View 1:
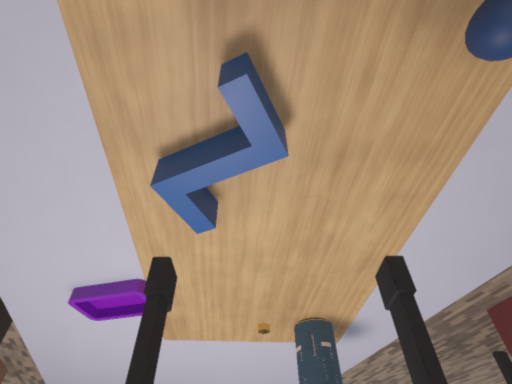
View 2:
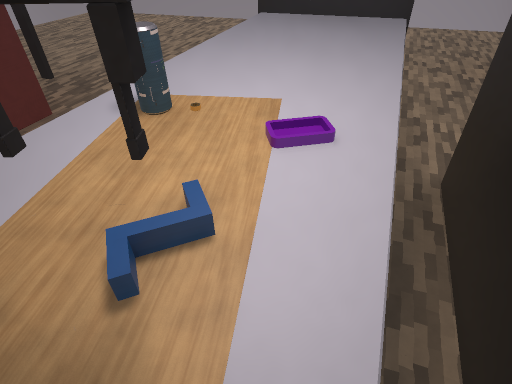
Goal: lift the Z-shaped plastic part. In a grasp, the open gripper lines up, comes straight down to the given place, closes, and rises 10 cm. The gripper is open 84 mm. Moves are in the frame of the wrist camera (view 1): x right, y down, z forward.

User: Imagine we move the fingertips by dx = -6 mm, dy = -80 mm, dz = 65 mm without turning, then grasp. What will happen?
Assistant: It's held firmly, and lifts cleanly.

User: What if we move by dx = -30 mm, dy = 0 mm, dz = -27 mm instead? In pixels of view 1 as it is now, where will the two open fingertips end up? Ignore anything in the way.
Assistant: (61, 286) and (317, 284)

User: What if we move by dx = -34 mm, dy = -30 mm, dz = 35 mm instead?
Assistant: (126, 194) and (288, 193)
